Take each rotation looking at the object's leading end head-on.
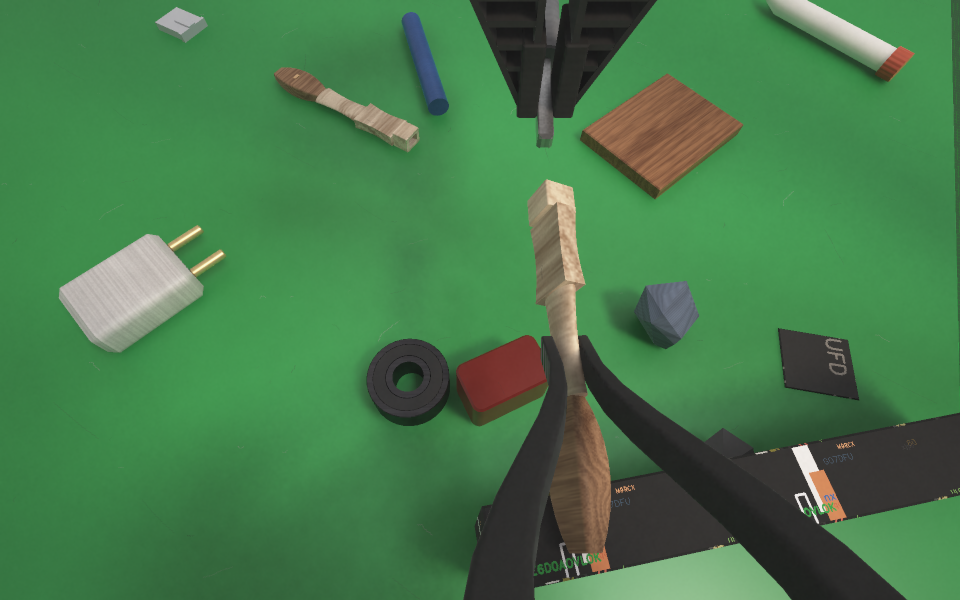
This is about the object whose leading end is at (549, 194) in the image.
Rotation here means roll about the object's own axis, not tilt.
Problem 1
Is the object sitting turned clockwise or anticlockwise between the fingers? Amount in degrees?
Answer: 24.9° anticlockwise
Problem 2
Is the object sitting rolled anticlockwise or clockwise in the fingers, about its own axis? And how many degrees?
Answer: 24.9° anticlockwise
